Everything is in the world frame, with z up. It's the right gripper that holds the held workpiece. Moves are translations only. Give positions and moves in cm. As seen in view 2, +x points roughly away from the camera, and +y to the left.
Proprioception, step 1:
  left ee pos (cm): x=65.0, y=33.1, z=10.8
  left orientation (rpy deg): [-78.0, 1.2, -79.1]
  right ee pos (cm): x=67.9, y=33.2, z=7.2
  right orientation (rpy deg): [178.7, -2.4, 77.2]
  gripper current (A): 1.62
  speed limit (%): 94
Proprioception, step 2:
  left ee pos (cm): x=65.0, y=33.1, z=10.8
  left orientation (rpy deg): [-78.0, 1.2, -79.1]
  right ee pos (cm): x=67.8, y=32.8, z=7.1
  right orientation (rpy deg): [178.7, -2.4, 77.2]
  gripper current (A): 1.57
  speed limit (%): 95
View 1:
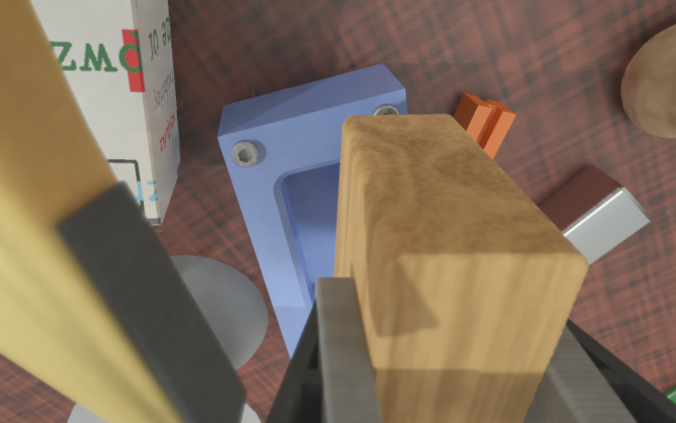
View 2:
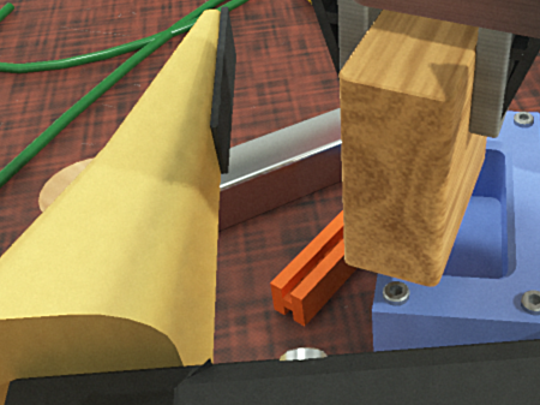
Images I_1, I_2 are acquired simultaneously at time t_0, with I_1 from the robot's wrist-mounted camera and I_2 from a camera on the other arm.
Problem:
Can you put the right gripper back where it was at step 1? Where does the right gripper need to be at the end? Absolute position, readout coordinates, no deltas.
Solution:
x=67.9, y=33.2, z=7.2
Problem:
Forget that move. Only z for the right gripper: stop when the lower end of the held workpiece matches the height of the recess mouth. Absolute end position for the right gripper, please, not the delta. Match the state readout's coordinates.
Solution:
x=67.8, y=32.8, z=5.9
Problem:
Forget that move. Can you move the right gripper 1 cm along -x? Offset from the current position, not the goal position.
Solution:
x=-1.0, y=0.0, z=0.0
